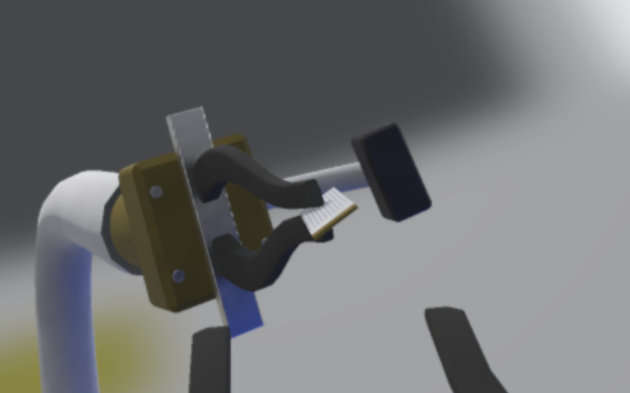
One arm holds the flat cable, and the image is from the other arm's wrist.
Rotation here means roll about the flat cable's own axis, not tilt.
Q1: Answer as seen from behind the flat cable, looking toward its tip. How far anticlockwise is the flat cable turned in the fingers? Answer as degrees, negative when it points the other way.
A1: -19.2
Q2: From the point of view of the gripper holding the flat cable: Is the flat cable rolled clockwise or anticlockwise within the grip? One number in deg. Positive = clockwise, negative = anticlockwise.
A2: 19.2
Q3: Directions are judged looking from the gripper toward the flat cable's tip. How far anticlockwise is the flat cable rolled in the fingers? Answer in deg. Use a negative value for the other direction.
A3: -19.2
